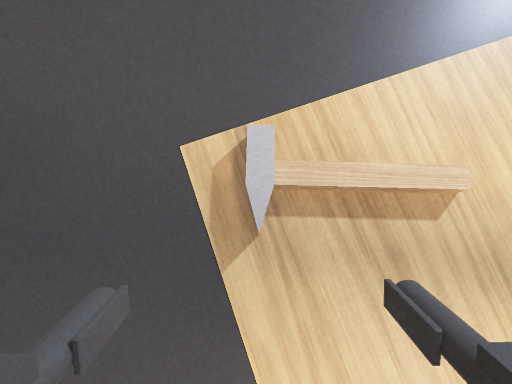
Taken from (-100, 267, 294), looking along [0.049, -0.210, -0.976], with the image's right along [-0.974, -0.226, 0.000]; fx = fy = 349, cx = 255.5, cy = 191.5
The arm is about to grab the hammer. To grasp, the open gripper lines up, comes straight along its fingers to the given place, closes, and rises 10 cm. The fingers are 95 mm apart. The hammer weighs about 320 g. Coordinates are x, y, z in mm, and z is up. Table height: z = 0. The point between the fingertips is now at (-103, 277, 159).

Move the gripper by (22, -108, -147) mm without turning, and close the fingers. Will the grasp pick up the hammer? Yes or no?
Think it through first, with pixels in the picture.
Open fingertips: (203, 149) and (315, 146)
Their height above the table: 12 mm
Way in: clear.
The fingers overlap it by 14 mm from their tips.
Width at the pads: 23 mm
Once gripped, the pads press on it head-on.
Weight: about 320 g
Center of mass: (271, 171)
The pads can hold that.
Answer: Yes

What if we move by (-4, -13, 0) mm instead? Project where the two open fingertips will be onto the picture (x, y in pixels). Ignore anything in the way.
(149, 265) and (398, 259)

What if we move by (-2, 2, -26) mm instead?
(152, 298) and (365, 293)

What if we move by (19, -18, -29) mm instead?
(124, 243) and (327, 239)

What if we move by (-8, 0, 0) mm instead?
(150, 303) and (405, 297)

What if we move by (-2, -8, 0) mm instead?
(141, 279) and (392, 273)

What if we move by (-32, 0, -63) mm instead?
(226, 302) and (400, 298)

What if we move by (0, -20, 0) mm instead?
(145, 244) and (391, 238)
